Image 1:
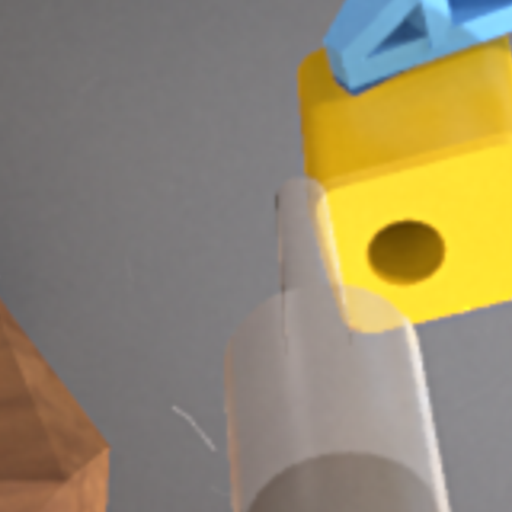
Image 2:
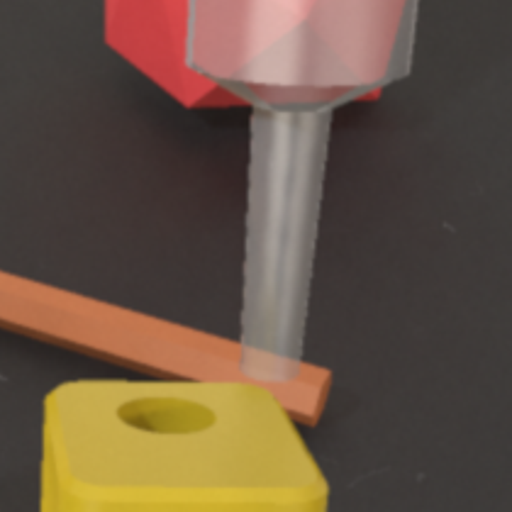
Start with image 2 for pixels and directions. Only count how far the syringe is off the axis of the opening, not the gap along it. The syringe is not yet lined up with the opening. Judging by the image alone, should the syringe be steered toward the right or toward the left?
Toward the left
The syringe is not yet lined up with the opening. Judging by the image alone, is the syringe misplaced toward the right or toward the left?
Toward the right
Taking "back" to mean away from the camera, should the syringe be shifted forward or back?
forward
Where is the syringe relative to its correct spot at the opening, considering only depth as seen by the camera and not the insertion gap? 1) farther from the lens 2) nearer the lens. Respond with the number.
1
